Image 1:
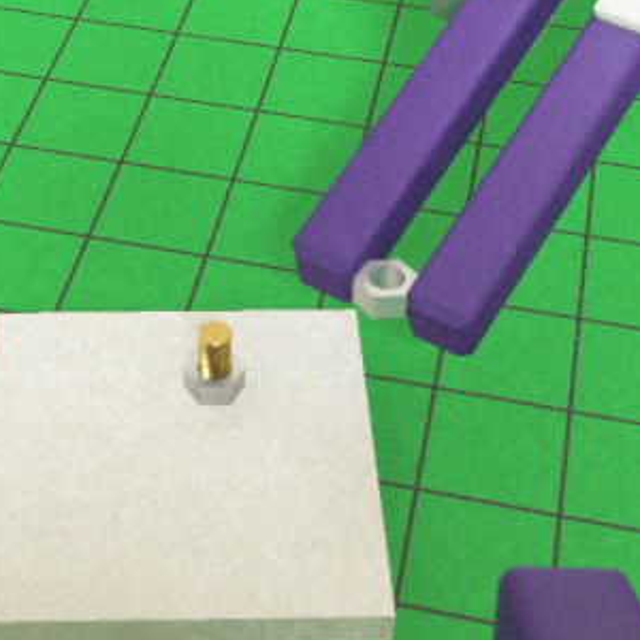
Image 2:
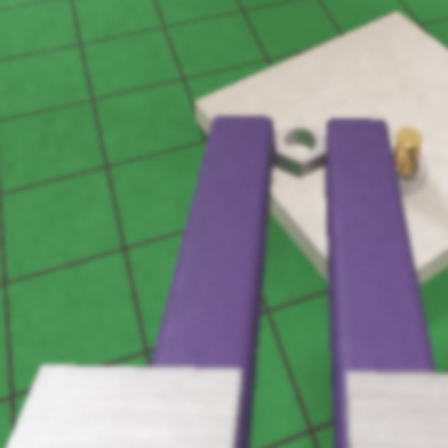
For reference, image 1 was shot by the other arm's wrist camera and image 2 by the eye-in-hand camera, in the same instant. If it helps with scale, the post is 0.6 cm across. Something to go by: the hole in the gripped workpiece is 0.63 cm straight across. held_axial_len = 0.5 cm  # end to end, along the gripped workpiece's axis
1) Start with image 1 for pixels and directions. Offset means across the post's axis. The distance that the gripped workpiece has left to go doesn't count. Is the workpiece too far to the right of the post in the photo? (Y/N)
Y
